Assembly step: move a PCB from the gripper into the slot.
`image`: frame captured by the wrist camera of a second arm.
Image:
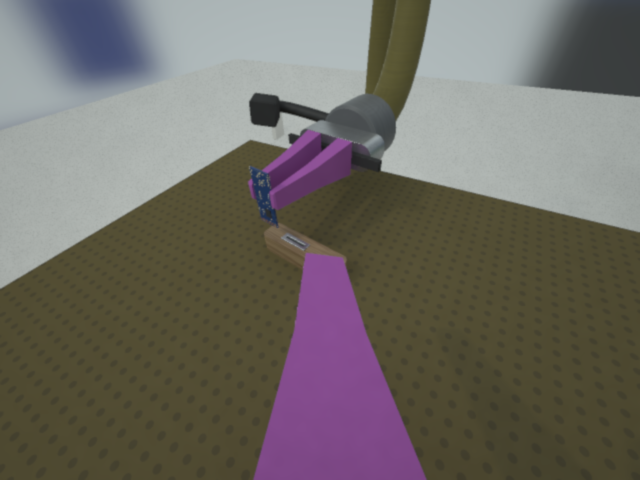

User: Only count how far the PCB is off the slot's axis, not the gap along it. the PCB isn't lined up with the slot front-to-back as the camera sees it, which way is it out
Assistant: back, away from the camera

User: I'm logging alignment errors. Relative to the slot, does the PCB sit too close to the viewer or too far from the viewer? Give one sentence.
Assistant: It sits too far from the viewer.

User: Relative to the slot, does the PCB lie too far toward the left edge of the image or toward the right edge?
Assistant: It lies too far toward the left edge.
